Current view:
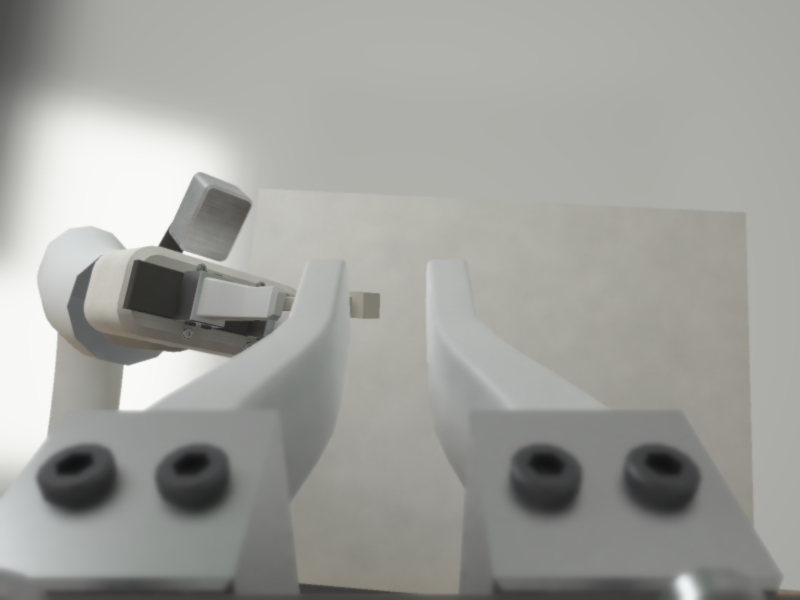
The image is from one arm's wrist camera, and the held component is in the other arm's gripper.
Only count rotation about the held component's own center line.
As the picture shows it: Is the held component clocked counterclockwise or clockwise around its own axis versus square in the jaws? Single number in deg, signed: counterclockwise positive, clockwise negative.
+12
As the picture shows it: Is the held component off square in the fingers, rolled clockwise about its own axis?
no
